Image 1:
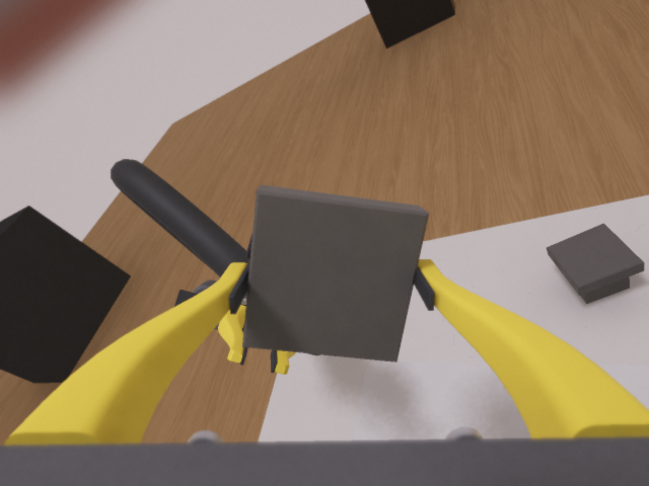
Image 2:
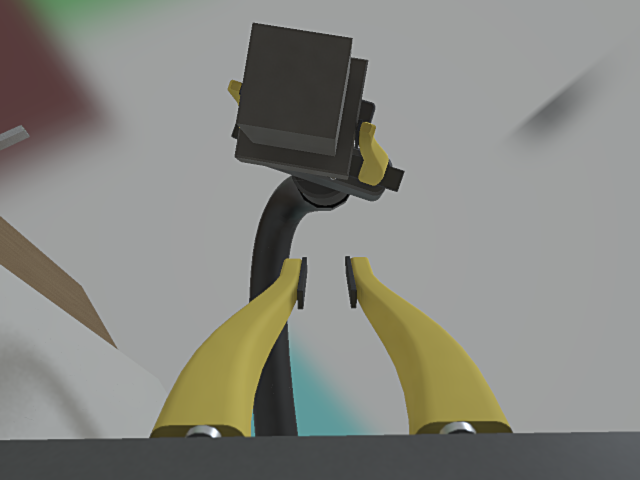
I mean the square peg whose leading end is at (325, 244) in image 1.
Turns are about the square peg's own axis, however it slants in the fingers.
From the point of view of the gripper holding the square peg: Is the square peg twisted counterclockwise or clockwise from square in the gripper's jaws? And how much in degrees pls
clockwise, 9.3 degrees
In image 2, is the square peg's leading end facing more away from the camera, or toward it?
toward
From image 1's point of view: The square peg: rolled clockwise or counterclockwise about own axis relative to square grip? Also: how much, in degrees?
clockwise, 9.3 degrees
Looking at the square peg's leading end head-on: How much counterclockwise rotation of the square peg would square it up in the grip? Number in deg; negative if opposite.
-9.3
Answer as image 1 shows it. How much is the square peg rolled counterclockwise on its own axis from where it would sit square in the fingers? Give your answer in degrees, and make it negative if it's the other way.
-9.3
